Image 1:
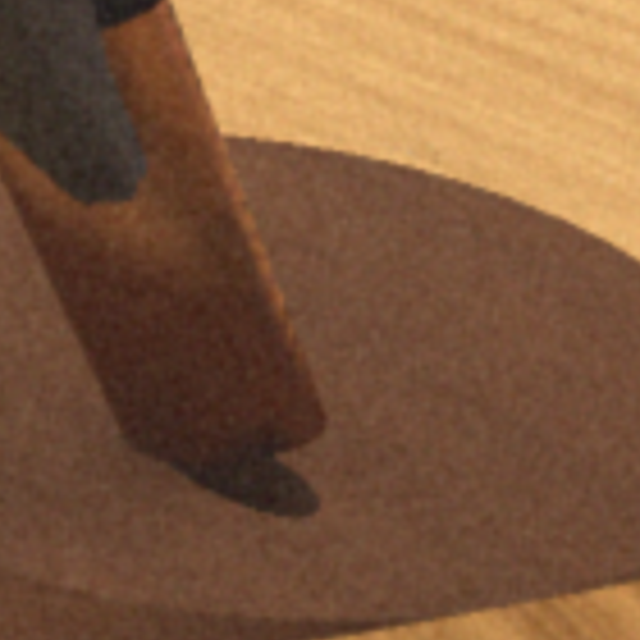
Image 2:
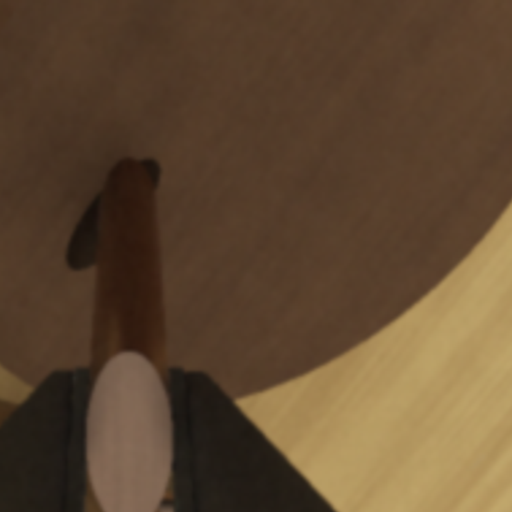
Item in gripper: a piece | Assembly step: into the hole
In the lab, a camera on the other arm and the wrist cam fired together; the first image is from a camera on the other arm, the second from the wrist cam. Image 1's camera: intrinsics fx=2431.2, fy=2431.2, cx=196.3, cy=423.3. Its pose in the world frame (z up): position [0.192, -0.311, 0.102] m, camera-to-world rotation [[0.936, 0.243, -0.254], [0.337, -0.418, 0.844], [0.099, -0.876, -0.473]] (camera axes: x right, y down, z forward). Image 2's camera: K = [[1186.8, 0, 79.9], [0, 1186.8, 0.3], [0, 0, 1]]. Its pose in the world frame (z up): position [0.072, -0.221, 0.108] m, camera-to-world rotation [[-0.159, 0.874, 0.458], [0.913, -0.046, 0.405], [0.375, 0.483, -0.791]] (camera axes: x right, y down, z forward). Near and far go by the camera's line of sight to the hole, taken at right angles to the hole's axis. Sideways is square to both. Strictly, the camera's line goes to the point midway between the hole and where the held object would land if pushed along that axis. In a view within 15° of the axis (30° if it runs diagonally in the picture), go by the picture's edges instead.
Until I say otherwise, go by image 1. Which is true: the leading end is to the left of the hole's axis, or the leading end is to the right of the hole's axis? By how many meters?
Left, 0.0008 m
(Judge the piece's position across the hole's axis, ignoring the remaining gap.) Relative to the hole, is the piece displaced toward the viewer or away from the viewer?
Away from the viewer
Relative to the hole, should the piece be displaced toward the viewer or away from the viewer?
Toward the viewer
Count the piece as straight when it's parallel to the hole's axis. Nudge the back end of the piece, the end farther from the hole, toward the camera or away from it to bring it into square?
Away from it
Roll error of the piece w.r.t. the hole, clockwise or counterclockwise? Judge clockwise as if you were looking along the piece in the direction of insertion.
Counterclockwise
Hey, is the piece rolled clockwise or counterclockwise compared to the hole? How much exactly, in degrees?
Counterclockwise, 34°
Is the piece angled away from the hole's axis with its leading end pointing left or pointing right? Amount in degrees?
Right, 20°
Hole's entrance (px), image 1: (230, 467)
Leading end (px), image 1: (224, 427)
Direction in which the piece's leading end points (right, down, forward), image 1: [0.28, 0.63, 0.72]
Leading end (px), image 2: (128, 223)
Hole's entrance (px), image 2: (113, 215)
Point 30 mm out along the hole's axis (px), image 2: (245, 423)
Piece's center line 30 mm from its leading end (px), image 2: (129, 374)
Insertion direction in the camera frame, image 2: [-0.38, -0.48, 0.79]
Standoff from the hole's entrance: 0.0027 m
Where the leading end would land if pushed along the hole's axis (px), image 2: (118, 207)
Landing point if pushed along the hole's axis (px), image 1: (220, 460)
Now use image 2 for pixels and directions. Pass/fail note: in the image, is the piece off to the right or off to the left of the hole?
Off to the right
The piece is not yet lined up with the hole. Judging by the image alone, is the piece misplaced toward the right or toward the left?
Toward the right
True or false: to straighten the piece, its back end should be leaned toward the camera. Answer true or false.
false
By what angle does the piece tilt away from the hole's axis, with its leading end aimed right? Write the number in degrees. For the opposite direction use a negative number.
13
